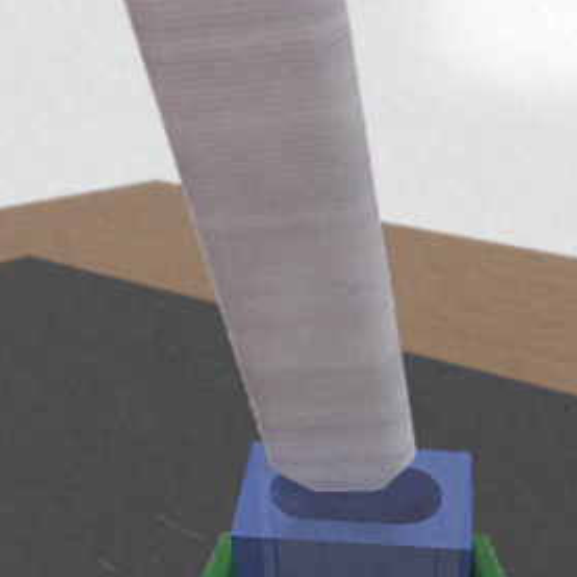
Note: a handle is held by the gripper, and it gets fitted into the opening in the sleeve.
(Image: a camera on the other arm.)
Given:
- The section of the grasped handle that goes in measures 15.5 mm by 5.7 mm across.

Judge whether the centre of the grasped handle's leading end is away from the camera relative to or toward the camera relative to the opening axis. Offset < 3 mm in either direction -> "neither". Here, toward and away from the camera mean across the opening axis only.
neither
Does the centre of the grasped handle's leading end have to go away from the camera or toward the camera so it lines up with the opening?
away
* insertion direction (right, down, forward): [-0.01, 0.74, 0.67]
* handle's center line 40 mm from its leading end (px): (267, 139)
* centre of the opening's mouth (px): (356, 492)
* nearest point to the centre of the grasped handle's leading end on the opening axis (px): (356, 473)
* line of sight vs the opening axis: 47°
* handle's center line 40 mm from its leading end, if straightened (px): (346, 108)
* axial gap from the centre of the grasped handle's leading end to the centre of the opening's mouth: 0.003 m
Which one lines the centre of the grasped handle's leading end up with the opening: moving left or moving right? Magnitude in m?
right, 0.001 m
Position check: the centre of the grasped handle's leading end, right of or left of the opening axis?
left
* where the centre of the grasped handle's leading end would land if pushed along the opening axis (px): (347, 498)
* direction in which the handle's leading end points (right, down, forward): [0.14, 0.65, 0.74]
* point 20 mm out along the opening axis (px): (356, 339)
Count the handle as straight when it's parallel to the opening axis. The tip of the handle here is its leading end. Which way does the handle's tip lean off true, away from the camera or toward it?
Away
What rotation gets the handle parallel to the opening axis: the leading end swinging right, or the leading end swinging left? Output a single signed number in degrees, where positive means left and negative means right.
+9
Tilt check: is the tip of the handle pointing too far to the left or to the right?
right
